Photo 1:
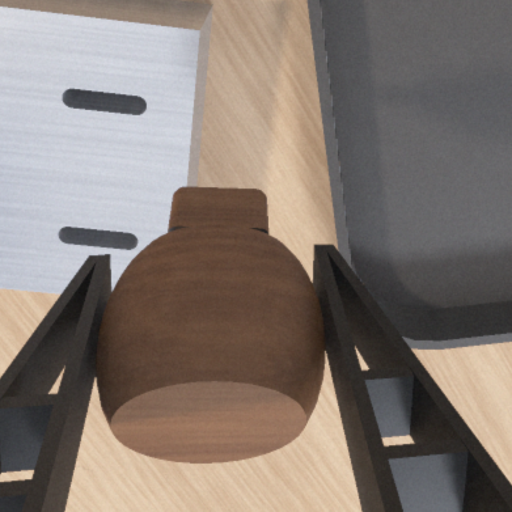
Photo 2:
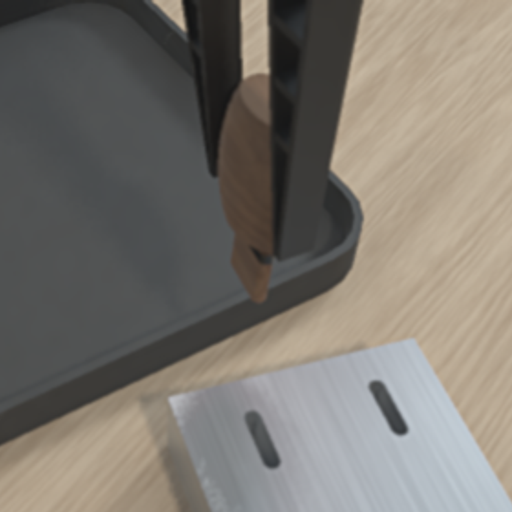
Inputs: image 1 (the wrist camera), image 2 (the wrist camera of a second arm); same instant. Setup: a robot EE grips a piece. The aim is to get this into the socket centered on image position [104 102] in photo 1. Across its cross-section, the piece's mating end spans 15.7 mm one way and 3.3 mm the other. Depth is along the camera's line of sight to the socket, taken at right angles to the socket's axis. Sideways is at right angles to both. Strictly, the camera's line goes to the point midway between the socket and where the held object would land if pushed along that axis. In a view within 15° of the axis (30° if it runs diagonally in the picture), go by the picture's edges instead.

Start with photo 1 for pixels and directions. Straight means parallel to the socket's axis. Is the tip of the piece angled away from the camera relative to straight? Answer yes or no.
no
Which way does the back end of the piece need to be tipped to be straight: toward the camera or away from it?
The back end needs to be tipped toward the camera.
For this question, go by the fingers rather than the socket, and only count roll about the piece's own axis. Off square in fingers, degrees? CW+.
+3°
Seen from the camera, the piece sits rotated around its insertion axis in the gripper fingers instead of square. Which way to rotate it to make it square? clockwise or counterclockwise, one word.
counterclockwise
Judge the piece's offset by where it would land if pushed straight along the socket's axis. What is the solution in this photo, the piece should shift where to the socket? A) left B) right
A
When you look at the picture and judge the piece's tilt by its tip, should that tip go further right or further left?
The tip should go further right.
